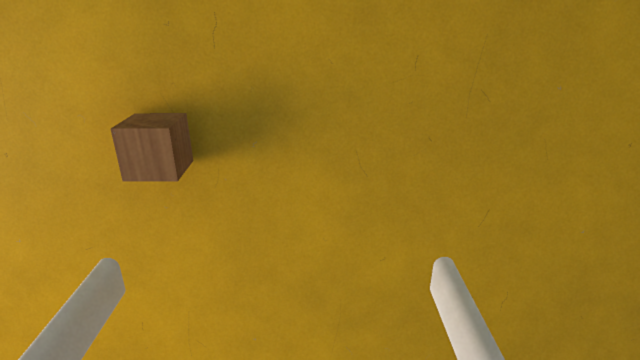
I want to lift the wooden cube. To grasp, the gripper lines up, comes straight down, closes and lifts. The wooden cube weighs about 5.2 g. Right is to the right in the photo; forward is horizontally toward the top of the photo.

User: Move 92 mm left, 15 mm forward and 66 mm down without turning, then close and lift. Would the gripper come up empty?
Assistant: Yes
